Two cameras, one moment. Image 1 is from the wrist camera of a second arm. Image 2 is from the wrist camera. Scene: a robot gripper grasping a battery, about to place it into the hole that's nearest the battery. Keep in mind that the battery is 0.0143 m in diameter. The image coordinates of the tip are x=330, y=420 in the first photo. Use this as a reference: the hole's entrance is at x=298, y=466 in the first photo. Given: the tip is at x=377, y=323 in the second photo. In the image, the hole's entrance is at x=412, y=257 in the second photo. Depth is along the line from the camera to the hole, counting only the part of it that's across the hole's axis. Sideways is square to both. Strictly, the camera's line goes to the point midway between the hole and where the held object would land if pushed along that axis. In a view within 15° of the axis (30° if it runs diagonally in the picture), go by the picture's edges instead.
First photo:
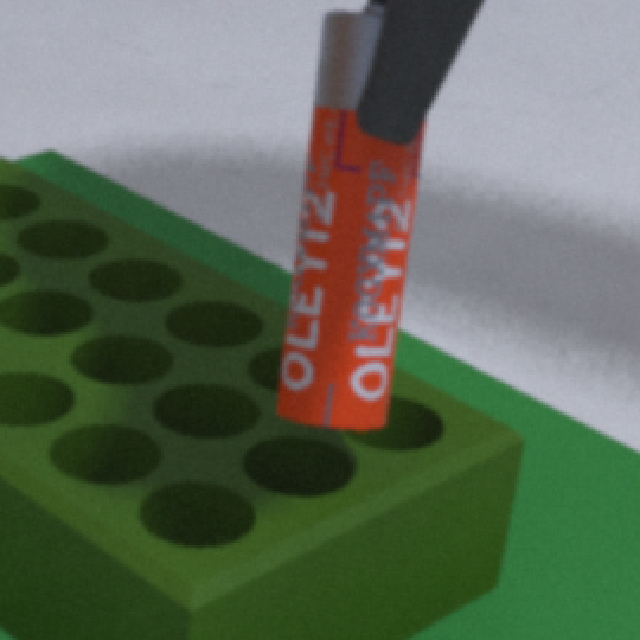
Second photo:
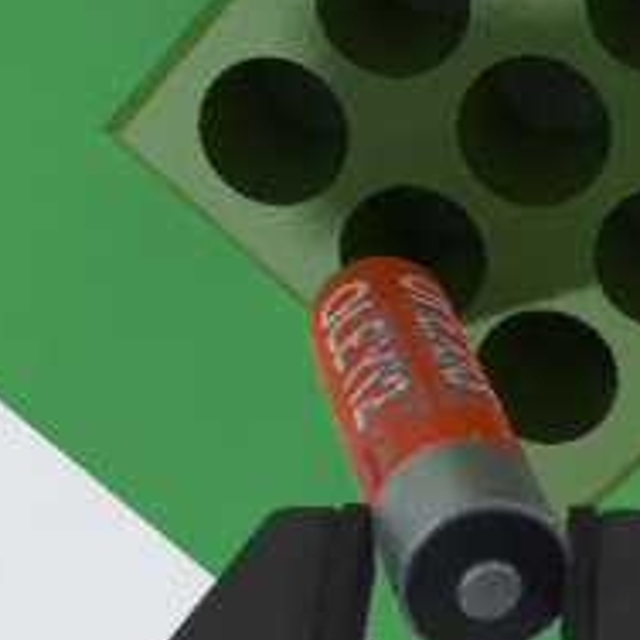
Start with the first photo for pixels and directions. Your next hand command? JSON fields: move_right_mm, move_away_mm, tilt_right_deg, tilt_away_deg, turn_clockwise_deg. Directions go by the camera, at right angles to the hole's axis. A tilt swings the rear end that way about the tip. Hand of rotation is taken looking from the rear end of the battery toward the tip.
{"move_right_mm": -3.6, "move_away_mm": 1.9, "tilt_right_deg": -1, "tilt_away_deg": -21, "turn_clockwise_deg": 0}
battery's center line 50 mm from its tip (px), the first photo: x=381, y=17
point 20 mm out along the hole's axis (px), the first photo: x=310, y=333
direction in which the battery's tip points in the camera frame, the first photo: [-0.11, 0.95, 0.29]
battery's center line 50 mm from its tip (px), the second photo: x=487, y=585
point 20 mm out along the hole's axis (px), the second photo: x=372, y=334
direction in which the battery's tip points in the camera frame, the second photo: [-0.25, -0.47, 0.85]
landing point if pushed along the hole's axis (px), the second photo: x=395, y=290
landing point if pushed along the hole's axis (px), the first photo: x=324, y=476
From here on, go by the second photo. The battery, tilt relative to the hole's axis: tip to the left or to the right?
left
